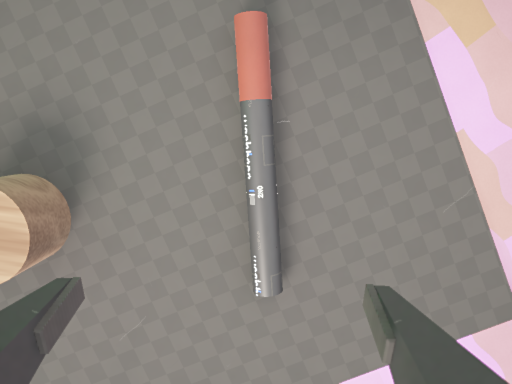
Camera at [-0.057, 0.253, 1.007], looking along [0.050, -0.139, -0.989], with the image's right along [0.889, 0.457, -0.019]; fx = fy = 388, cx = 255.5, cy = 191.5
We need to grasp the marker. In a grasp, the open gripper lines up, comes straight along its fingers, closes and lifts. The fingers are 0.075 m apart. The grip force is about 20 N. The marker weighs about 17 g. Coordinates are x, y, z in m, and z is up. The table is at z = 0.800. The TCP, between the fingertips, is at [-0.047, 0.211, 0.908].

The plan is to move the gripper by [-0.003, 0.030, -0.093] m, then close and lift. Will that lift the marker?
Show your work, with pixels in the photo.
Open fingertips: [187, 160] and [339, 163]
Their height above the table: 0.015 m
Way in: clear.
The fingers overlap it by 0.002 m from their tips.
They meet a corner or a slope.
That's too steep for friction to hold.
Answer: No
